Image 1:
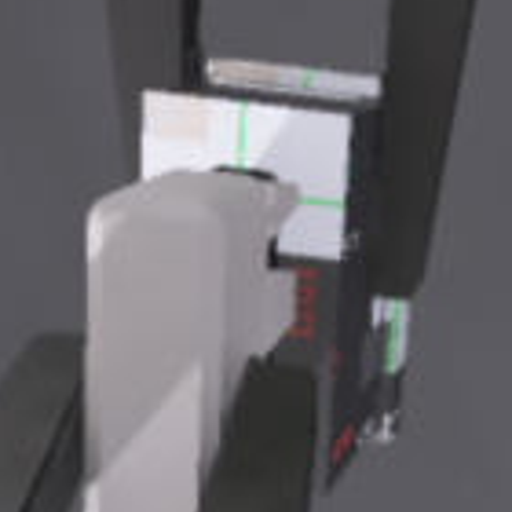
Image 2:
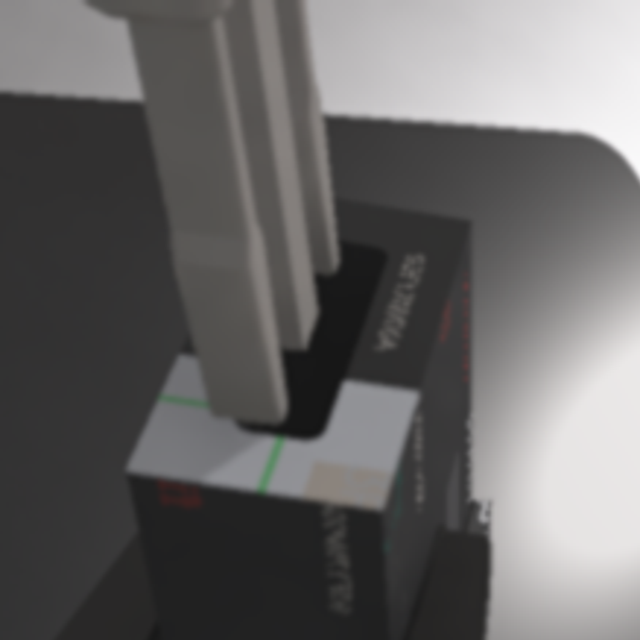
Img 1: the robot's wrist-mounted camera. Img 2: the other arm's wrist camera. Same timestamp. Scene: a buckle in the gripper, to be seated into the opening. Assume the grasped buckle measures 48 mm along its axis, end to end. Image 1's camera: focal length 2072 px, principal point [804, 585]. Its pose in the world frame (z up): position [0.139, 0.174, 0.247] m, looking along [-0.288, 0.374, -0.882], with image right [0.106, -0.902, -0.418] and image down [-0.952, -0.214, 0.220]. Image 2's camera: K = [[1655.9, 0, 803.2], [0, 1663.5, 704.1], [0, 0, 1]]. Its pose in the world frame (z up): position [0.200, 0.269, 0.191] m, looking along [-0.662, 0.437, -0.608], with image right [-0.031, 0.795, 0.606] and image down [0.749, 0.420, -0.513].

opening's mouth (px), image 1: [237, 300]
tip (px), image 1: [266, 293]
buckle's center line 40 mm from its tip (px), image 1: [174, 381]
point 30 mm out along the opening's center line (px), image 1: [146, 360]
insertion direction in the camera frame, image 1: [-0.06, -0.26, 0.96]
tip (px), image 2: [277, 333]
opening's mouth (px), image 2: [315, 334]
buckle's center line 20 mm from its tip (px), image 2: [231, 53]
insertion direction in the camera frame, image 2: [-0.16, 0.63, 0.76]
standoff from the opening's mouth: 0.3 mm
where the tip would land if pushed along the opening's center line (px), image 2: [278, 336]
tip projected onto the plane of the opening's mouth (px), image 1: [267, 293]

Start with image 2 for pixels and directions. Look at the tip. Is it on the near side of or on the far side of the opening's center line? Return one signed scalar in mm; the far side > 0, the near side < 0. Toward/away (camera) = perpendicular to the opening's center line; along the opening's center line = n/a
-0.1

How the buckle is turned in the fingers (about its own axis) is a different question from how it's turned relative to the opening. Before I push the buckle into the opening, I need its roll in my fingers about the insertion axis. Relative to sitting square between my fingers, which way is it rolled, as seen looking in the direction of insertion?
Counterclockwise

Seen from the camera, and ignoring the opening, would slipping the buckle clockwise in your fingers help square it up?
Yes

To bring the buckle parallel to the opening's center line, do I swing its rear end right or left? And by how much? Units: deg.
right, 2 degrees

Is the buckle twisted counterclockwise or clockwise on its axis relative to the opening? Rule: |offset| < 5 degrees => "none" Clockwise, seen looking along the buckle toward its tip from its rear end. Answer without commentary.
none

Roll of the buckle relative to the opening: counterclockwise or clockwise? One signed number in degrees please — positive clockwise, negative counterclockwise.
-1

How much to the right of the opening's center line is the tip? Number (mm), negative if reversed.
-2.4

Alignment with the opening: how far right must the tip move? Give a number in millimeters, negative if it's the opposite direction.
2.4
